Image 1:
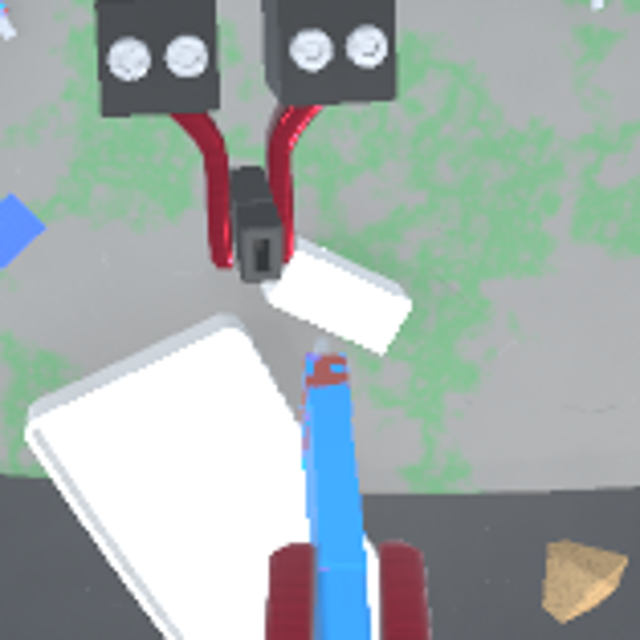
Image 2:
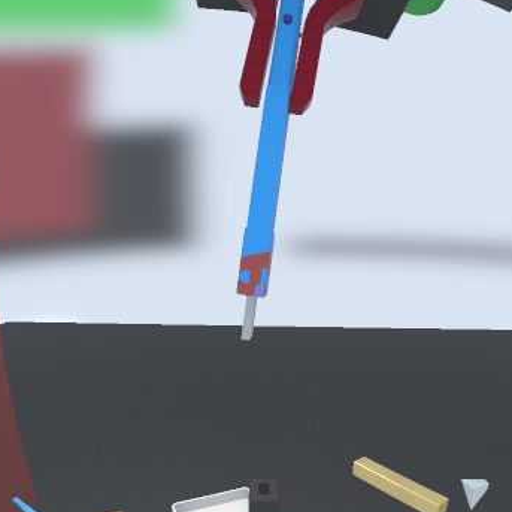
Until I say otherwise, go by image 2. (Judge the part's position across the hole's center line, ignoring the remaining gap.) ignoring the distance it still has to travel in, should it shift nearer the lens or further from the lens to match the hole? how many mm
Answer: further from the lens, 1.5 mm
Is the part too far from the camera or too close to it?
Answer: Too close to the camera, by 1.5 mm.
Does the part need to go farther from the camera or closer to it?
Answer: Farther from the camera, by 1.5 mm.
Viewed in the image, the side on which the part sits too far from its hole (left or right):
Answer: Left
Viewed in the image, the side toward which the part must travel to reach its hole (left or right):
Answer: Right
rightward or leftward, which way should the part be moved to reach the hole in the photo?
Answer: rightward
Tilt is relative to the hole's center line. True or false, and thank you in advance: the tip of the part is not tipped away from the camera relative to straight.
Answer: False
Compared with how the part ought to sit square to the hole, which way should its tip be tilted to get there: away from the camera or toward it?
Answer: Toward it
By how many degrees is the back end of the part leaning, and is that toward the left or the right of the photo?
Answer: 7°, toward the right.
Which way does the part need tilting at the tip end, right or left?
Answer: Right
